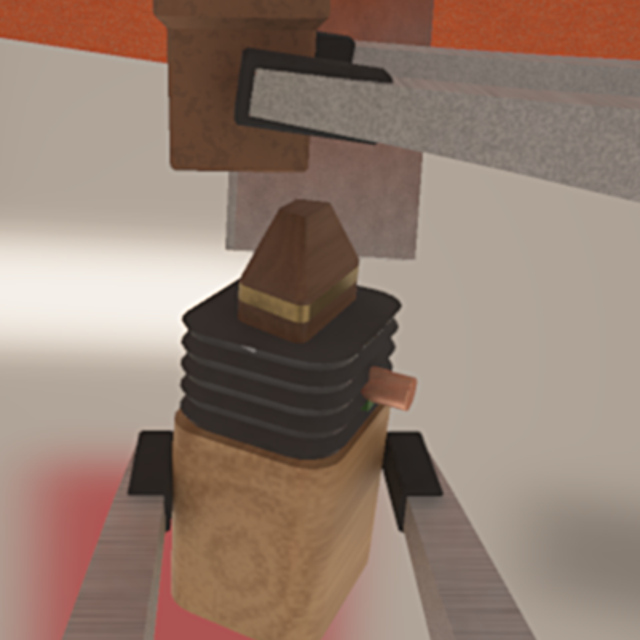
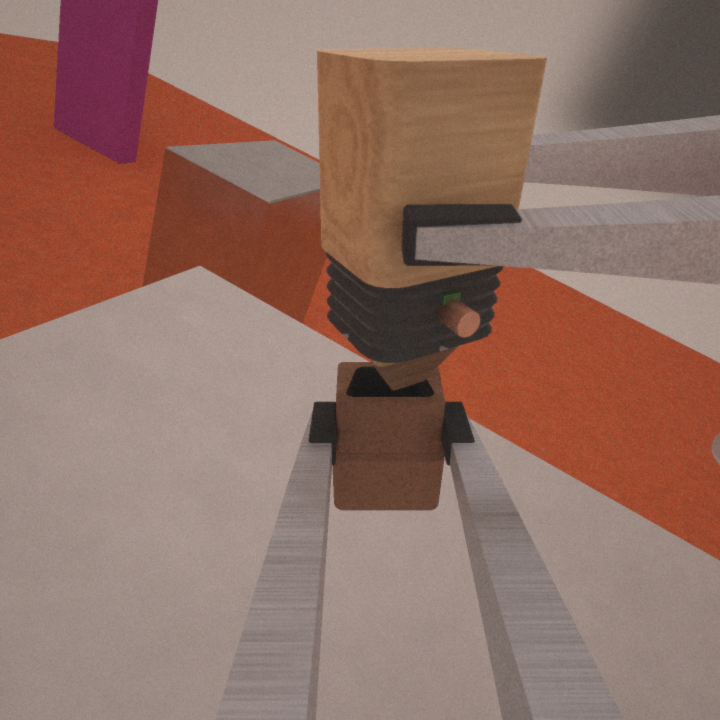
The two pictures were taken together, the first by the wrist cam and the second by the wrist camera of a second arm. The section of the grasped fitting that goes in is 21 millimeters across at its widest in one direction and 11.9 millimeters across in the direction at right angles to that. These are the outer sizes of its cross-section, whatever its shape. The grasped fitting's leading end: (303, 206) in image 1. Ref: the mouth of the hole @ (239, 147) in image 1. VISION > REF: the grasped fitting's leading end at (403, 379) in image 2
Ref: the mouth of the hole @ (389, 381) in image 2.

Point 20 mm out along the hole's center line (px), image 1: (237, 282)
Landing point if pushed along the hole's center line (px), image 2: (402, 404)
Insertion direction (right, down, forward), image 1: [0.02, -0.89, -0.45]
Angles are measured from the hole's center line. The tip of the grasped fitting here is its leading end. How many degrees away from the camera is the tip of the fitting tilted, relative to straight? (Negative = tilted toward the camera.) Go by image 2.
-2.0°
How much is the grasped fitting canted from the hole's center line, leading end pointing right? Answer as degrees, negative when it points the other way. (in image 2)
-0.9
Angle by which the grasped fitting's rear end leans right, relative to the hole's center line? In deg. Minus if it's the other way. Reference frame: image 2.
0.9
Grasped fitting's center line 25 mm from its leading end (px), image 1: (290, 366)
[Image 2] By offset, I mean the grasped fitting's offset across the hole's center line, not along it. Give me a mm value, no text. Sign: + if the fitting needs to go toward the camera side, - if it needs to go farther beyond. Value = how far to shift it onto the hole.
-8.9
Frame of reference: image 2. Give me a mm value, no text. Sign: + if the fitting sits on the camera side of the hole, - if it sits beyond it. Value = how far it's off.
8.9
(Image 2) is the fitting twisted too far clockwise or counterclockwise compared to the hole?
counterclockwise
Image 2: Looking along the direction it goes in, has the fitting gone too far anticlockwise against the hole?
Yes
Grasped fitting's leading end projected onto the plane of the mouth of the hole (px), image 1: (306, 153)
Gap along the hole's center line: 7.4 mm
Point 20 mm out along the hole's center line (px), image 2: (392, 312)
